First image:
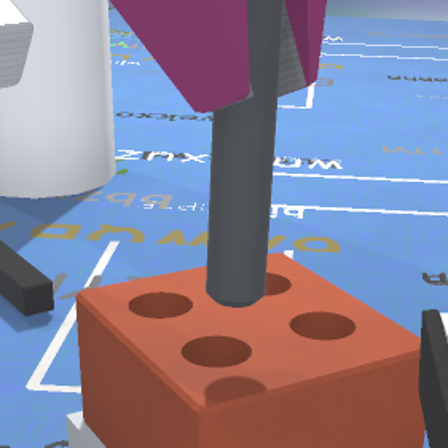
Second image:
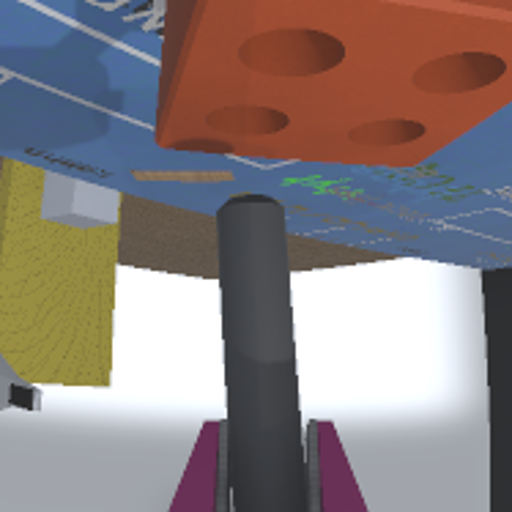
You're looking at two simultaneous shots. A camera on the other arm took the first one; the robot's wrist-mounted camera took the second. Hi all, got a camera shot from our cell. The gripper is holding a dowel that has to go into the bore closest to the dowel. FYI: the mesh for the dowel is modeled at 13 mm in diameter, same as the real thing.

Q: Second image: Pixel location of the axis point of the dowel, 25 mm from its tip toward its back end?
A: (258, 330)

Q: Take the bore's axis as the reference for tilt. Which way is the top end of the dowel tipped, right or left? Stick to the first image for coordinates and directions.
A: It's tipped right.

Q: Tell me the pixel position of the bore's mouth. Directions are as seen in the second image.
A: (247, 121)

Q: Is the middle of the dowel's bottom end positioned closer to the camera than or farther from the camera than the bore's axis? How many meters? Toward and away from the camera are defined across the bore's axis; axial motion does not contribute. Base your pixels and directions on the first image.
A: 0.0035 m closer

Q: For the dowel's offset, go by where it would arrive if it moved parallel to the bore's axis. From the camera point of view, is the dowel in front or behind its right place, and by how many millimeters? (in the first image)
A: In front, 3.5 mm

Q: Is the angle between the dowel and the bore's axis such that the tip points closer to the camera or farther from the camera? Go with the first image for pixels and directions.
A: Closer

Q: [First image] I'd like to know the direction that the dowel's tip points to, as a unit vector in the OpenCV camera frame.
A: [-0.07, 0.91, 0.40]

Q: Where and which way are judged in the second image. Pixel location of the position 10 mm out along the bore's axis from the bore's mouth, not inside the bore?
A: (246, 171)

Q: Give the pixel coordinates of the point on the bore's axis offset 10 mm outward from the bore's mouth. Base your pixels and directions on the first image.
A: (216, 311)

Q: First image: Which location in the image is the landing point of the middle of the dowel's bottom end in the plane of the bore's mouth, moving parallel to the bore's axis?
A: (234, 358)

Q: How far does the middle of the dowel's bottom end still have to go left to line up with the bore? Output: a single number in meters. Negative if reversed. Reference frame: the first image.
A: 0.0040

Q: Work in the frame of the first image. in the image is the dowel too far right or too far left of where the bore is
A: too far right

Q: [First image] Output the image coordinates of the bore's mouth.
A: (216, 351)

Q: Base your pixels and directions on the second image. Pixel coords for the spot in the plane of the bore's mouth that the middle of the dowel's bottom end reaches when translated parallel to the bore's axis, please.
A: (250, 130)

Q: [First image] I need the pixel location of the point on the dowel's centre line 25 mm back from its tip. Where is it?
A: (240, 188)

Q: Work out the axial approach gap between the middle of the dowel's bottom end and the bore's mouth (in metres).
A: 0.0144

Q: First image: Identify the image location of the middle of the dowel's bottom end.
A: (234, 300)

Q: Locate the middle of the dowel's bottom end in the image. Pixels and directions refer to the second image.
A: (249, 200)
